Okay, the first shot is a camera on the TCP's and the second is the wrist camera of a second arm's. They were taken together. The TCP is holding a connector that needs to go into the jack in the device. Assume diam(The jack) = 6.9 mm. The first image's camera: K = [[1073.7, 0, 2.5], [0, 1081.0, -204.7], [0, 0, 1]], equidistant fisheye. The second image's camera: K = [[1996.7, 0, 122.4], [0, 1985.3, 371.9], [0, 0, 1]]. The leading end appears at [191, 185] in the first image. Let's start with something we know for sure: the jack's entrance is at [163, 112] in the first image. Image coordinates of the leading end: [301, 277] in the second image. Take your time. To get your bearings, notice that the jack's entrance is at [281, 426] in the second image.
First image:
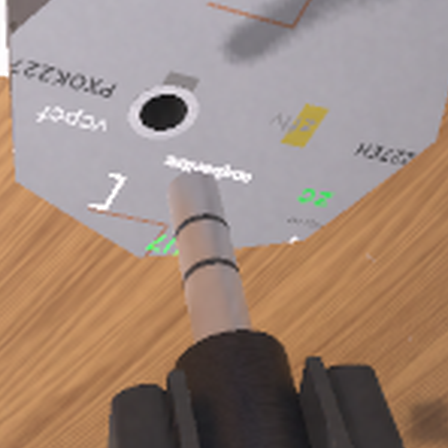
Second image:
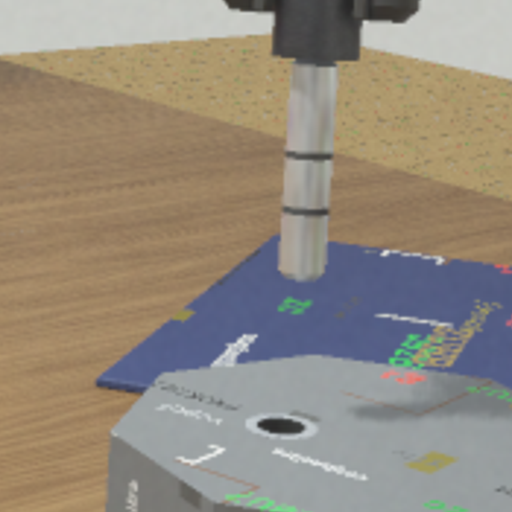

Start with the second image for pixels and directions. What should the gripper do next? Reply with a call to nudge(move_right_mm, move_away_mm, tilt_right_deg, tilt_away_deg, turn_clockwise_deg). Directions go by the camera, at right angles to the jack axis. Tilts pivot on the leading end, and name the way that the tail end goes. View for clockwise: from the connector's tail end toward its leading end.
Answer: nudge(-0.9, -5.2, 1, -6, 0)
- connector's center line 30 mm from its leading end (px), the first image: [230, 368]
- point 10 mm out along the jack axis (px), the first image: [175, 161]
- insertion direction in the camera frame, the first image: [-0.04, -0.41, 0.91]
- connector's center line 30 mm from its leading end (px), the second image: [315, 57]
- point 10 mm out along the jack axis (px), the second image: [287, 357]
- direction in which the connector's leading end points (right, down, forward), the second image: [-0.04, 0.97, 0.22]
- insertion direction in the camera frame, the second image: [-0.06, 0.95, 0.32]
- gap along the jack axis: 20.0 mm
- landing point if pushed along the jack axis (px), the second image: [289, 414]
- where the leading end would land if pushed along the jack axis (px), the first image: [165, 83]
